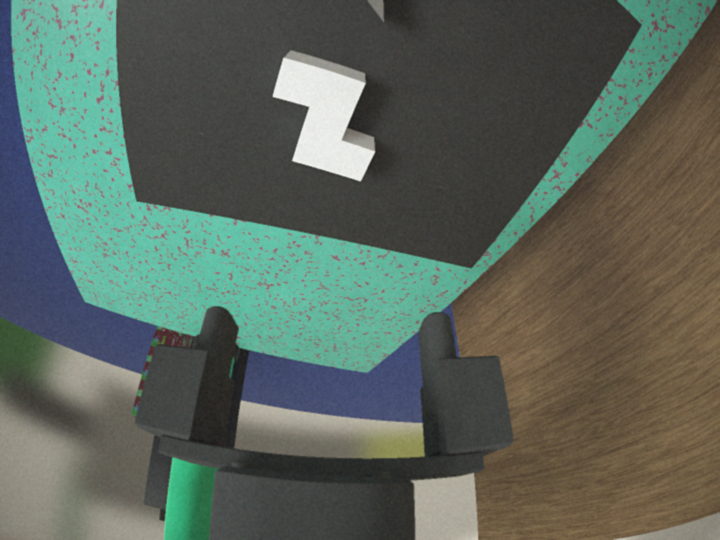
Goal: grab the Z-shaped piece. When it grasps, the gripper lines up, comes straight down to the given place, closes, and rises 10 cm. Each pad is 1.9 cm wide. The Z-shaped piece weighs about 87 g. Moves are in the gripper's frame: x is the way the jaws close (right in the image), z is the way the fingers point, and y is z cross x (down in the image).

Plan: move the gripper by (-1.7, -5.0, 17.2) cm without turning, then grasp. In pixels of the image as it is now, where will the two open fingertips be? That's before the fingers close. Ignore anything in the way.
(270, 56) and (370, 54)

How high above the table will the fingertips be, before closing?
1.2 cm

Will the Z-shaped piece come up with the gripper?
No

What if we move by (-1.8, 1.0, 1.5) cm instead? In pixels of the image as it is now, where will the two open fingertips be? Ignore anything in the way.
(212, 298) and (368, 304)

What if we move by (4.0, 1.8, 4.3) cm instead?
(346, 264) and (481, 267)

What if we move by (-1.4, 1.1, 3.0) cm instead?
(229, 273) and (378, 277)

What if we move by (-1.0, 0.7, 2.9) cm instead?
(234, 269) and (388, 272)

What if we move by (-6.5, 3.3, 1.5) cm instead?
(152, 317) and (270, 325)

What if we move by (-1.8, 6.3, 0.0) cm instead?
(239, 374) and (364, 381)

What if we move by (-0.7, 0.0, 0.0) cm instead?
(219, 316) and (401, 323)

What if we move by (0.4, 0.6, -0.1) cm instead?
(249, 327) and (427, 332)
